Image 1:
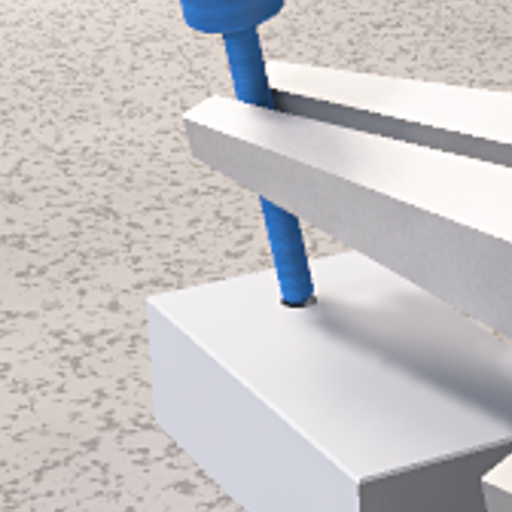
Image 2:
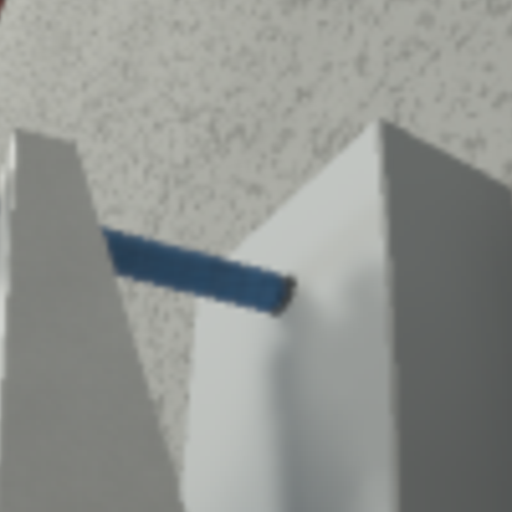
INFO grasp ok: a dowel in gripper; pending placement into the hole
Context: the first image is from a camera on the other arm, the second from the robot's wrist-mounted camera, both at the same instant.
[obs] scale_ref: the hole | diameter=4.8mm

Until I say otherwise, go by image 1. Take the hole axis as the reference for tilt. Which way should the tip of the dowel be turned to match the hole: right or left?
Left
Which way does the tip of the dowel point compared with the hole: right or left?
Right
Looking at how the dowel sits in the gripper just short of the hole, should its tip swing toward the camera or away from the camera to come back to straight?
Its tip should swing 7° toward the camera.
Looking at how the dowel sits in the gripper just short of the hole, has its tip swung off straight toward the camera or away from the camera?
Its tip has swung 7° away from the camera.
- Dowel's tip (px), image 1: (299, 297)
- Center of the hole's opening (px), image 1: (299, 300)
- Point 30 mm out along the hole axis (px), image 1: (288, 79)
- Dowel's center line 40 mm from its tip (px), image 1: (236, 16)
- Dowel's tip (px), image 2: (277, 293)
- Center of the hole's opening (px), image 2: (281, 295)
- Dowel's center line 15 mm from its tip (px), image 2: (137, 258)
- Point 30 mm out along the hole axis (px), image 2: (17, 173)
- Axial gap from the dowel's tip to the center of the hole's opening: 0.4 mm
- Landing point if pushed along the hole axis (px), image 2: (281, 295)
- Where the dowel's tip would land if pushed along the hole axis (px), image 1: (299, 300)
